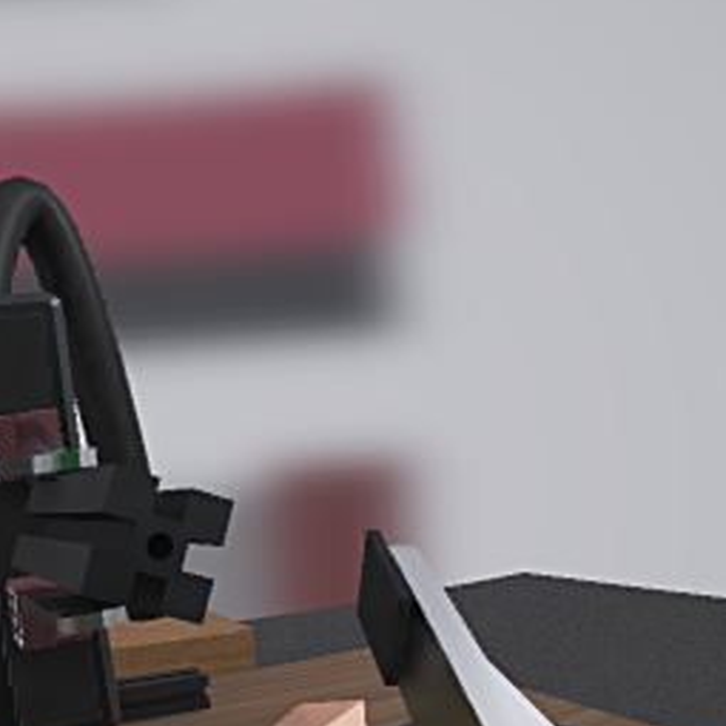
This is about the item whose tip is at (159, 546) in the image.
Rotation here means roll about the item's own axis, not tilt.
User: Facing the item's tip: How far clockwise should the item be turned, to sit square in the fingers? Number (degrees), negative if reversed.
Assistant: -25
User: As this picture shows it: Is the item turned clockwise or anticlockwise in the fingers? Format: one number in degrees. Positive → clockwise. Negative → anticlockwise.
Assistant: 25
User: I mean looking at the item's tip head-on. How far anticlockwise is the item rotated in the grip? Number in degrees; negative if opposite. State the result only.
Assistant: -25
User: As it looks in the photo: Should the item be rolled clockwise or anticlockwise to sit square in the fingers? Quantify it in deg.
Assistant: anticlockwise, 25 deg
